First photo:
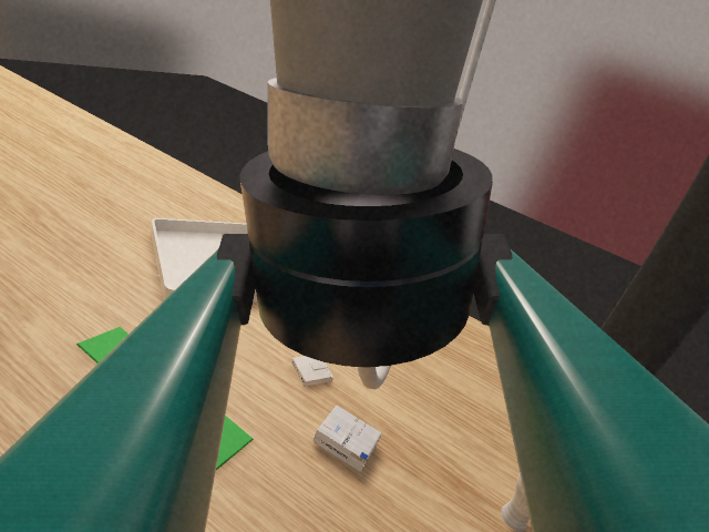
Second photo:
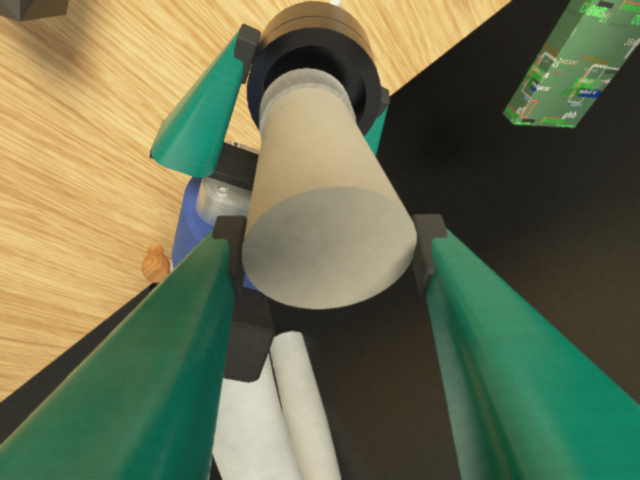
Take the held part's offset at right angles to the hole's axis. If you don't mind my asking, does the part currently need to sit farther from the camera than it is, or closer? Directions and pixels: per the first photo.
farther

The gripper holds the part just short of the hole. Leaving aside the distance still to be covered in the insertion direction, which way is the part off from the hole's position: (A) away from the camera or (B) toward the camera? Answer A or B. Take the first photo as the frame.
B

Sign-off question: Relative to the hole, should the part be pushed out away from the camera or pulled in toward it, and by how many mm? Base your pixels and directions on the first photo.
Out away from the camera, 4.1 mm

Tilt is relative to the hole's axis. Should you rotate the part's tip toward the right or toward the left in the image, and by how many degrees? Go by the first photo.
Toward the right, 5°

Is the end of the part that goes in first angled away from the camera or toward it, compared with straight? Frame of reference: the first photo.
toward

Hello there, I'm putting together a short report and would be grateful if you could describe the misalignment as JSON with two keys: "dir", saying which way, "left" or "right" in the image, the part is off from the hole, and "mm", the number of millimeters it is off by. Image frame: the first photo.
{"dir": "left", "mm": 1.2}

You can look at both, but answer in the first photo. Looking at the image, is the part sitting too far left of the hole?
Yes
